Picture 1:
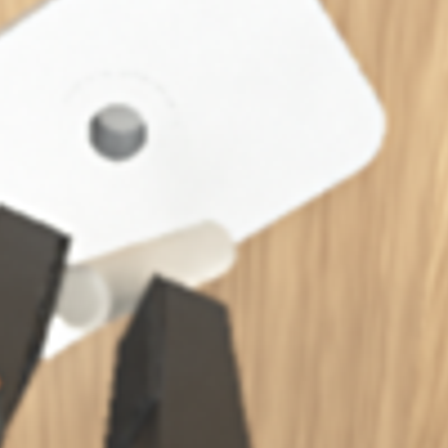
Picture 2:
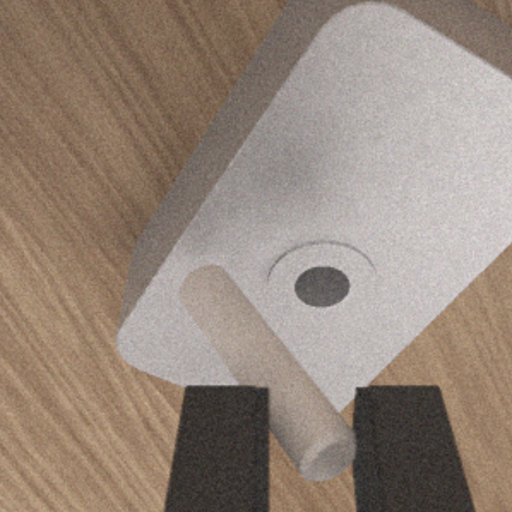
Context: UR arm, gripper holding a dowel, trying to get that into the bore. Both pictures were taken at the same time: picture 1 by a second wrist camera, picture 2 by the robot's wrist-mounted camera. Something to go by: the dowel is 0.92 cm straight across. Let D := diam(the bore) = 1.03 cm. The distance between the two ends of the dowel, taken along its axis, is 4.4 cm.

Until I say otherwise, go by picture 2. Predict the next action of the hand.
Tilt the dowel's back end 27° left and 4° farther from the camera, pivoting on its tip. Move the dowel 21.5 mm right and 8.2 mm farther from the camera. Then slide it straight in.

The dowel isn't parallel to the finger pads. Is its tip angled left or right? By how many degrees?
Left, 27°
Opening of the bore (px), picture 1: x=117, y=132
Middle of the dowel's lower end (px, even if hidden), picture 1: x=211, y=247
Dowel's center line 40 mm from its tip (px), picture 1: x=89, y=294
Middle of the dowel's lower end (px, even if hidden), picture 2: x=202, y=284
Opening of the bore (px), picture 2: x=322, y=287
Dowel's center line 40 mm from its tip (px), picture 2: x=319, y=442
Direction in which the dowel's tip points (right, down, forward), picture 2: [-0.46, -0.54, 0.71]
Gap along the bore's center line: 8.8 mm
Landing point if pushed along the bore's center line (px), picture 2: x=205, y=252
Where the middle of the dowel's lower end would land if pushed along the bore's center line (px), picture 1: x=210, y=229

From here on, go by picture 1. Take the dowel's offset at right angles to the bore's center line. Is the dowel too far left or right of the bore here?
right

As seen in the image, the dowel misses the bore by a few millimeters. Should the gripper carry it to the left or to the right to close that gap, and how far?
To the left, 16.0 mm
